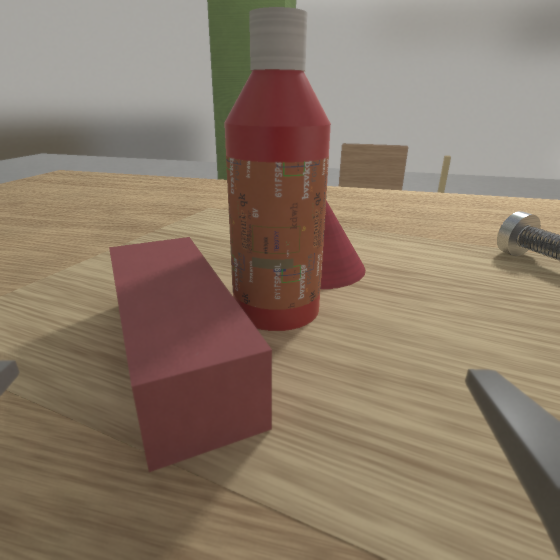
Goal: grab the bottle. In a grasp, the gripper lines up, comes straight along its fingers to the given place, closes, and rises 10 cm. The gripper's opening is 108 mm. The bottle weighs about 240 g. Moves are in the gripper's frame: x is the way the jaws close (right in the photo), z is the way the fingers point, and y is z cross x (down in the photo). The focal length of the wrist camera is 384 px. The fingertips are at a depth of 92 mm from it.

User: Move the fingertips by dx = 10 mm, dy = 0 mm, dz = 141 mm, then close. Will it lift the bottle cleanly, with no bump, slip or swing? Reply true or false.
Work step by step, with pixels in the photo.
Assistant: Open fingertips: [189, 209] and [378, 212]
Their height above the table: 68 mm
Way in: clear.
The fingers overlap it by 21 mm from their tips.
Width at the pads: 54 mm
Once gripped, the pads press on it about 20° from head-on.
Weight: about 240 g
Center of mass: [277, 207]
The pads can hold that.
Answer: true
